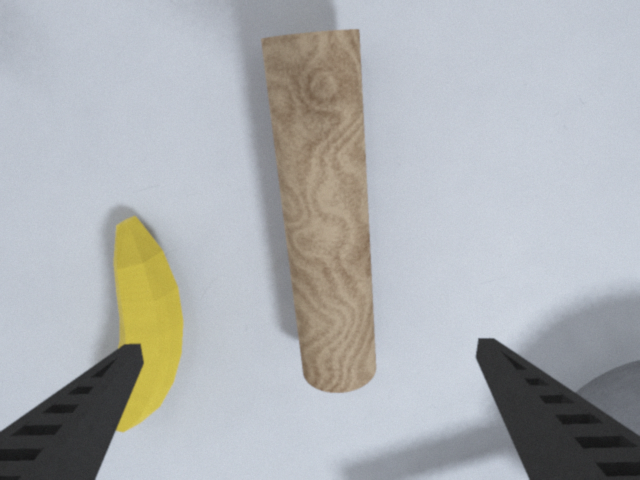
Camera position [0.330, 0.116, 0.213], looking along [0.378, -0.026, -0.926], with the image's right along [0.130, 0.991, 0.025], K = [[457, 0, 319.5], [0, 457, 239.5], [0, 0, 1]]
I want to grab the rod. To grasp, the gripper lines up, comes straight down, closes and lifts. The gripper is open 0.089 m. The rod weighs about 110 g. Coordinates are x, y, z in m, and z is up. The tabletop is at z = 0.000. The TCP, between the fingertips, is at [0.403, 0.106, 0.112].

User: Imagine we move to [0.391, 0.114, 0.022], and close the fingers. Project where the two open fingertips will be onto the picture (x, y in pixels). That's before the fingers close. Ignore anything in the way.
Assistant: [222, 204] and [425, 202]

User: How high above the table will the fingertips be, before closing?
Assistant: 0.022 m

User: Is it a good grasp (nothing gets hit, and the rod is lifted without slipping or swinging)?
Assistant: Yes
